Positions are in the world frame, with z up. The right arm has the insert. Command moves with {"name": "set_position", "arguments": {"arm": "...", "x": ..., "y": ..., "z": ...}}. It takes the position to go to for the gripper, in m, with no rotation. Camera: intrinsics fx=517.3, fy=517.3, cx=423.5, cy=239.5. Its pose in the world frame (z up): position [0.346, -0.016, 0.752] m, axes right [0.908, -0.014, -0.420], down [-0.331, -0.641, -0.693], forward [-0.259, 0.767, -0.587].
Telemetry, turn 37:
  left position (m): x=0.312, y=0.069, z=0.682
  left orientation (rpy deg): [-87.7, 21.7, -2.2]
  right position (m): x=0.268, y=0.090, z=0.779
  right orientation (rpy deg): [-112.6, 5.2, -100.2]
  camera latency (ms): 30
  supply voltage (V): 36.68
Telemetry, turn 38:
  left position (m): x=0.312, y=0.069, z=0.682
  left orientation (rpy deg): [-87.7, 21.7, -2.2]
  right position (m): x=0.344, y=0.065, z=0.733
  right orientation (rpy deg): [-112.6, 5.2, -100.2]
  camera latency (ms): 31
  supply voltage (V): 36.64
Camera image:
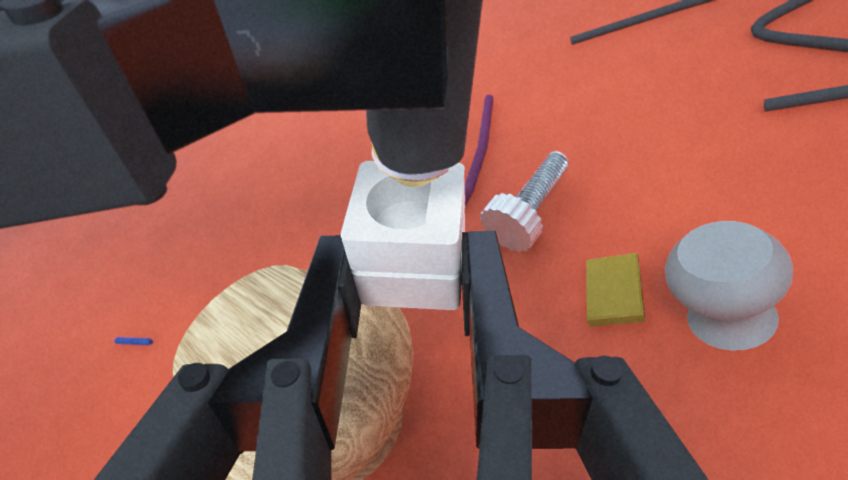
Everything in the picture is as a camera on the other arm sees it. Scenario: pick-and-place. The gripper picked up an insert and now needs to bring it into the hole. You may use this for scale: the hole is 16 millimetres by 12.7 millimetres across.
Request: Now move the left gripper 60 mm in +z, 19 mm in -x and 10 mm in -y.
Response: {"name": "set_position", "arguments": {"arm": "left", "x": 0.293, "y": 0.059, "z": 0.742}}
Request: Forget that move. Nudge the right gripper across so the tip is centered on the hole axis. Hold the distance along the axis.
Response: {"name": "set_position", "arguments": {"arm": "right", "x": 0.342, "y": 0.065, "z": 0.734}}
